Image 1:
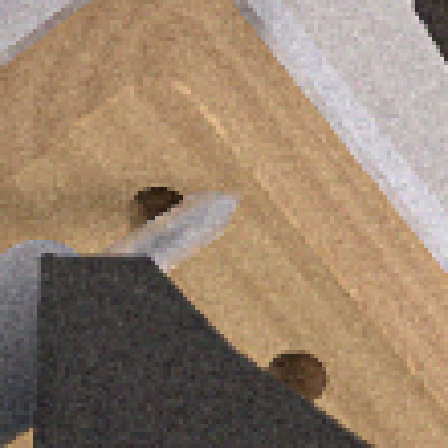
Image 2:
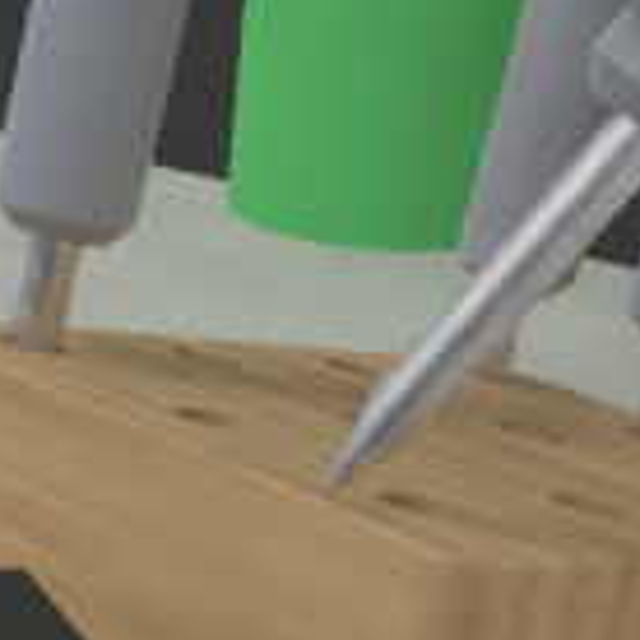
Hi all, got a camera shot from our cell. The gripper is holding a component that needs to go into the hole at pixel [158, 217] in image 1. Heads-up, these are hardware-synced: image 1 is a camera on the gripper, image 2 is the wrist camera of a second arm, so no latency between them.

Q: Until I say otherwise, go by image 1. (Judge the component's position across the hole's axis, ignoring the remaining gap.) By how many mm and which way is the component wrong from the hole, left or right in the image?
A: 7.6 mm right
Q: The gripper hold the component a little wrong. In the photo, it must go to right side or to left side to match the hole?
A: Left side
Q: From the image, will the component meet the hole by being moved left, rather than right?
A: Yes
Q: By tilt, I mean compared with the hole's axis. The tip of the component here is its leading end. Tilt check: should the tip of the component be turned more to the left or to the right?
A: left
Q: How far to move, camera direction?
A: 3.1 mm away from the camera.
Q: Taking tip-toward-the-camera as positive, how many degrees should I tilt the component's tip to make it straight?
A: 5 degrees
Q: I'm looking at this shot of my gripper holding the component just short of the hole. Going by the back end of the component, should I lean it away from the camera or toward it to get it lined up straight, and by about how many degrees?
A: Away from the camera, 5°
